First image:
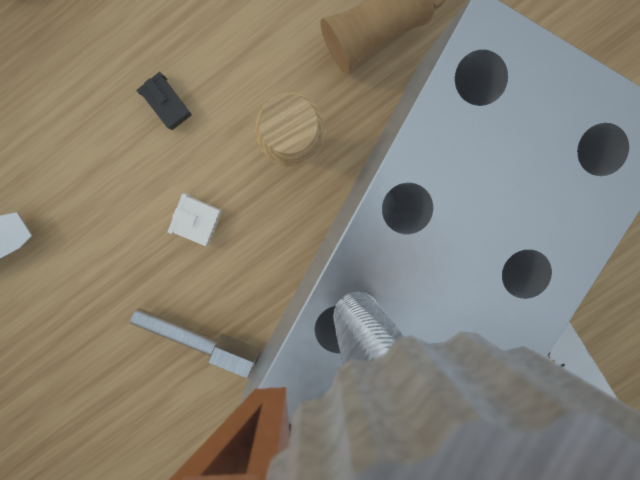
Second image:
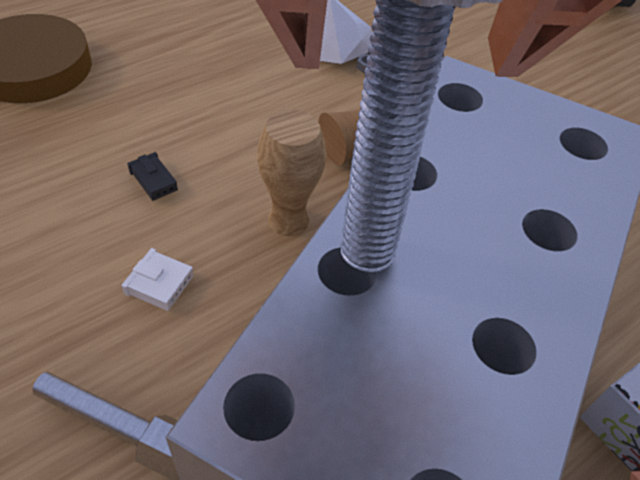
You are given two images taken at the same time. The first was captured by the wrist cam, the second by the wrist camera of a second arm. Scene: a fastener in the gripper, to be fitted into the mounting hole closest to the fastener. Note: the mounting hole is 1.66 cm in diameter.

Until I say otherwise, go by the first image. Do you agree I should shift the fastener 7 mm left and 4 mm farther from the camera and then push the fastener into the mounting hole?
Not yet. Tilt the fastener's rear end 4° farther from the camera, pivoting on its leading end. Then make that move, and push it straight in.
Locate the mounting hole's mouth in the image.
[339, 329]
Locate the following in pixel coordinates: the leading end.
[357, 314]
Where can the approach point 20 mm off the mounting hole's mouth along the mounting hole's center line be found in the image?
[344, 356]
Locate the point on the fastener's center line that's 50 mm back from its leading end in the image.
[387, 382]
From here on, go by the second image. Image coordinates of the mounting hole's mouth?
[347, 270]
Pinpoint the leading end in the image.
[367, 251]
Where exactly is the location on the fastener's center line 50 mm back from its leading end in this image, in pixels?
[396, 100]
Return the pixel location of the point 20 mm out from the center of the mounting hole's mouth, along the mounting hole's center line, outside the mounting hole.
[355, 223]
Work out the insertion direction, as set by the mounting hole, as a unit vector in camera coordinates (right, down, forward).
[-0.07, 0.63, 0.78]
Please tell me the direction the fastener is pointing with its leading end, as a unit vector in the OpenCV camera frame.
[-0.07, 0.68, 0.73]
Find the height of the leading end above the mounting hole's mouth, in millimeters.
2 mm
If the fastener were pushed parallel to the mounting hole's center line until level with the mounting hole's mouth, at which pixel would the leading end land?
[367, 255]
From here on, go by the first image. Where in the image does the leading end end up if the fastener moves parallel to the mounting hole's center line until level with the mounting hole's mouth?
[356, 313]
